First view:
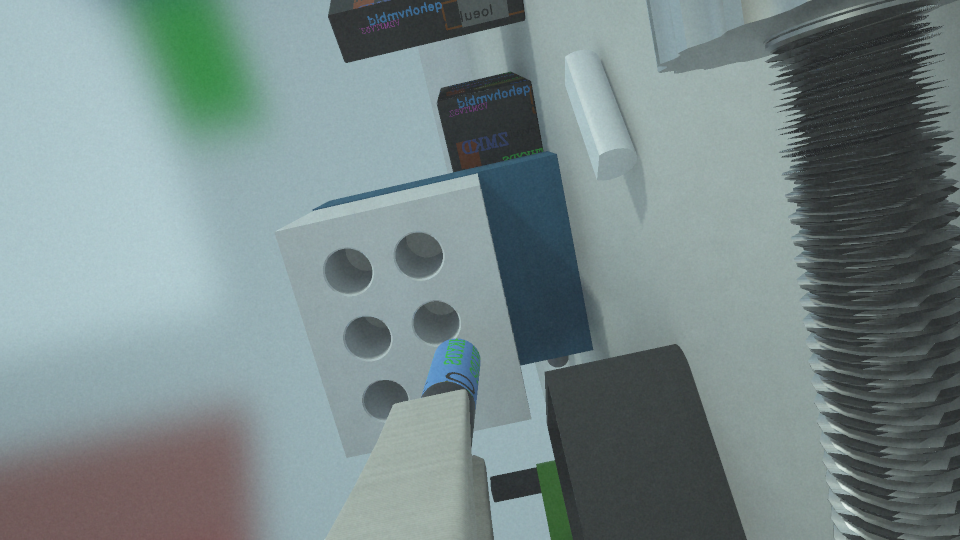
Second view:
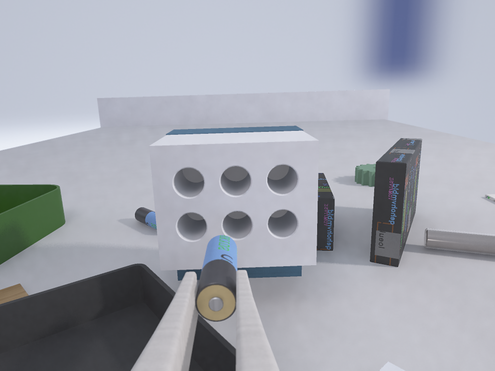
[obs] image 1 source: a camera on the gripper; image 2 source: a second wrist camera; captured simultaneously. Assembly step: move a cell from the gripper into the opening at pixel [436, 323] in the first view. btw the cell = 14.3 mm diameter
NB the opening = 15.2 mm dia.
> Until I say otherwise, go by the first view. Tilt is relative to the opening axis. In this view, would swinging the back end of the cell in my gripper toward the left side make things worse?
Yes
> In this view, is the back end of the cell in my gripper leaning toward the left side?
Yes
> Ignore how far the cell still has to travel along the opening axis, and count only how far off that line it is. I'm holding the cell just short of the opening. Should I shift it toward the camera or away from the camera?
I should shift it toward the camera.
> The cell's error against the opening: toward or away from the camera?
Away
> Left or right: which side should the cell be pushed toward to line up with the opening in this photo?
left
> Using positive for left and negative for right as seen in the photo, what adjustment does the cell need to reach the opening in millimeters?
+7.8 mm
